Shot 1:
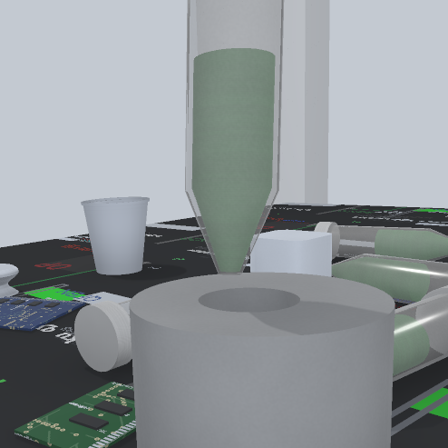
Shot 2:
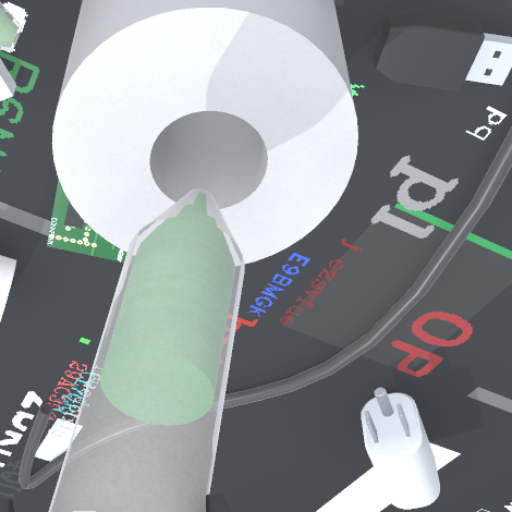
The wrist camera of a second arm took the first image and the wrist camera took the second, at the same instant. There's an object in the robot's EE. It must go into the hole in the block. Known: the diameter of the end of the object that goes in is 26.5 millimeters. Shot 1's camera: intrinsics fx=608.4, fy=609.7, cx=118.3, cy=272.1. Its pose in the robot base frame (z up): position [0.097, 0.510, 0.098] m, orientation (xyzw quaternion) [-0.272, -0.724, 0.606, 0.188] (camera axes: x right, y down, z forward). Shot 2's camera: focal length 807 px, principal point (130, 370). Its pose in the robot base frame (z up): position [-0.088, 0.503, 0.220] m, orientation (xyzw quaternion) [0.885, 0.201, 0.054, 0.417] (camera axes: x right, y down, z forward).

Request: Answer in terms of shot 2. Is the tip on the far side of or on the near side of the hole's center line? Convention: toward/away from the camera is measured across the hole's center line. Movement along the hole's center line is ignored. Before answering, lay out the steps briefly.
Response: Shot 2: tip at (200, 199), hole at (208, 163)
Shot 1: tip at (229, 274), hole at (248, 299)
Let g be the gap along the axis, d the offset away from shot 2's camera, and s the offset to the right in shot 2
s ≈ -1.8 mm
In shot 2 it looks 8.5 mm out along the axis: 0.57 g + 0.82 d + 0.01 s = 8.5
In shot 1 it looks 7.3 mm out along the axis: 0.97 g + 0.06 d - 0.24 s = 7.3
Solving: g = 6.7 mm, d = 5.7 mm
Answer: Far side
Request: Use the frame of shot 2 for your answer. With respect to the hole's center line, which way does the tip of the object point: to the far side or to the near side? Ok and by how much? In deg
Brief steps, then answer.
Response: Tip at (200, 199)
50 mm back along its center line: (165, 350)
If it were straight, that would be at (196, 353)
The difference has a component of 1.3 px to the near side
At about 3.3 px/mm, that's 1.3 / 3.3 = 0.4 mm
Its back end leans asin(0.4 / 50) = 0° that way
Answer: 0°
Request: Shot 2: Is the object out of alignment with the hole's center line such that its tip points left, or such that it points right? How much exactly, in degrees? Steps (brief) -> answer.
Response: Tip at (200, 199)
50 mm back along its center line: (165, 350)
If it were straight, that would be at (196, 353)
The difference has a component of 30.7 px left
At about 4.96 px/mm, that's 30.7 / 4.96 = 6.2 mm
Its back end leans asin(6.2 / 50) = 7° that way, so its tip points right
Answer: Right, 7°
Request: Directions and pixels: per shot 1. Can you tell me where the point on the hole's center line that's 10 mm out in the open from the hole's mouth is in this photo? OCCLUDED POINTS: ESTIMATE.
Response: (247, 264)
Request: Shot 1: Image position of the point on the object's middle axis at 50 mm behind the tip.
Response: (233, 97)
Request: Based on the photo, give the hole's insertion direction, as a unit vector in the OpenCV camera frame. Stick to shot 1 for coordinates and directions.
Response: [0.06, 0.98, 0.20]
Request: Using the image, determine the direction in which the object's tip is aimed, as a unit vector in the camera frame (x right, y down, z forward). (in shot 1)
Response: [0.00, 1.00, 0.09]
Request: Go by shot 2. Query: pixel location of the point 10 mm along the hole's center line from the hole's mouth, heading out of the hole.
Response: (207, 188)
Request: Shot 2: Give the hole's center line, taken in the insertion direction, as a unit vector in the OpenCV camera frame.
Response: [0.07, -0.76, 0.65]
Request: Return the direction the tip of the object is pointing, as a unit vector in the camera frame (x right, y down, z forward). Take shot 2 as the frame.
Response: [0.20, -0.75, 0.64]
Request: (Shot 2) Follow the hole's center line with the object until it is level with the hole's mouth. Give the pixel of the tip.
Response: (200, 182)
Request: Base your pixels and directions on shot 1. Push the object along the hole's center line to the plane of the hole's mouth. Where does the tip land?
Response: (230, 296)
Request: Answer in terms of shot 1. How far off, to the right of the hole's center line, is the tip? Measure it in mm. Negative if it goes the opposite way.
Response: -5.1
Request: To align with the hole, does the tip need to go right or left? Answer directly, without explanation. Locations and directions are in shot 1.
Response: Right
